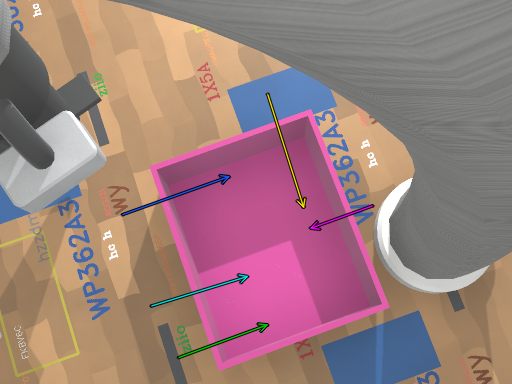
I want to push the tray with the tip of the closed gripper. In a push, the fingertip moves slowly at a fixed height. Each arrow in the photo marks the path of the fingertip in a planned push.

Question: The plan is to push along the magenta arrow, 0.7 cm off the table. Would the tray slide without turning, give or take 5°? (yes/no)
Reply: yes
